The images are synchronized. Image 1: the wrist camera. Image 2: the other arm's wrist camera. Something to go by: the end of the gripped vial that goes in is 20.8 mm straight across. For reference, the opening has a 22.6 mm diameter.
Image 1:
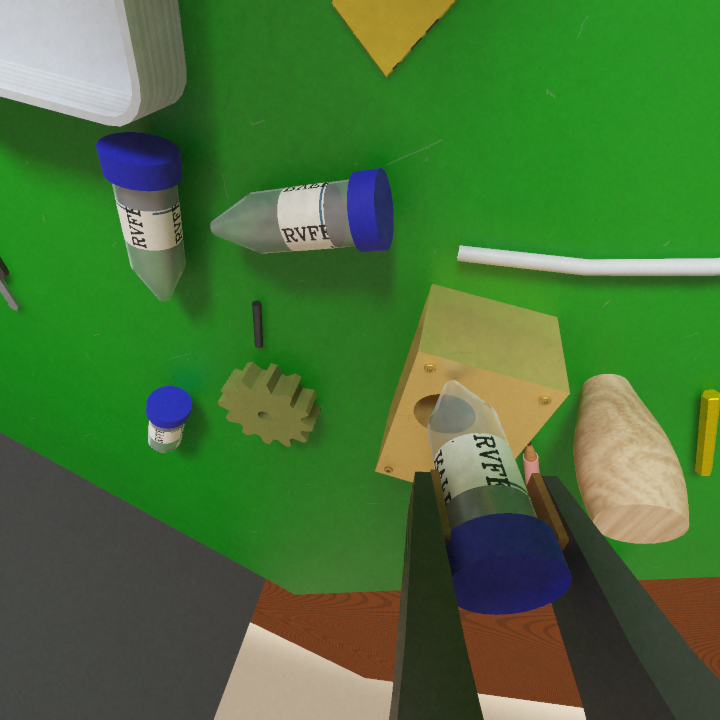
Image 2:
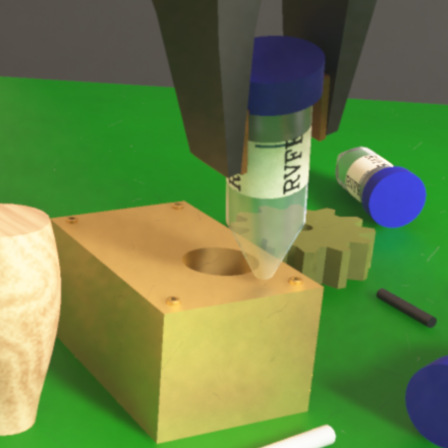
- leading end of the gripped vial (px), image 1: (451, 386)
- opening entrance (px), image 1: (443, 414)
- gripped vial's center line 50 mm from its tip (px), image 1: (489, 521)
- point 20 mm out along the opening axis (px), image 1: (438, 460)
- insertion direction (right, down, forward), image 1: [0.23, -0.68, 0.69]
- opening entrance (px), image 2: (220, 261)
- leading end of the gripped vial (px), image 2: (263, 273)
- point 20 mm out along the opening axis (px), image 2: (225, 196)
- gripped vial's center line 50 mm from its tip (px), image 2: (269, 114)
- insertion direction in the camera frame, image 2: [0.00, 0.90, 0.43]
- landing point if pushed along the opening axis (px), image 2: (262, 282)
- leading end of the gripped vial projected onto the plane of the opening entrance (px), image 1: (452, 380)

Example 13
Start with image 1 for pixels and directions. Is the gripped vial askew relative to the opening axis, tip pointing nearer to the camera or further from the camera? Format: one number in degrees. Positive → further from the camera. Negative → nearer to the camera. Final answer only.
+9

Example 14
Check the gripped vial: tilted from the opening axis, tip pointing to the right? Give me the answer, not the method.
no

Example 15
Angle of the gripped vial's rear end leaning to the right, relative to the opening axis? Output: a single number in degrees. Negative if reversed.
+14

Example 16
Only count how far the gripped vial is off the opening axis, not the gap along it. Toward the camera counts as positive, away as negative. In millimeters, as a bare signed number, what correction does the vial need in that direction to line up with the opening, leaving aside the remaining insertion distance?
-19

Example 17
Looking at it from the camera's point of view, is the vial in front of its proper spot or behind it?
front

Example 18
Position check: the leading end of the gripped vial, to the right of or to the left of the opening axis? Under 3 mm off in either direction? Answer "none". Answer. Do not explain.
none

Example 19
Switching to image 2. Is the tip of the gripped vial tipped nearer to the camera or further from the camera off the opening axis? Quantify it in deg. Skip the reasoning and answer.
further, 16°
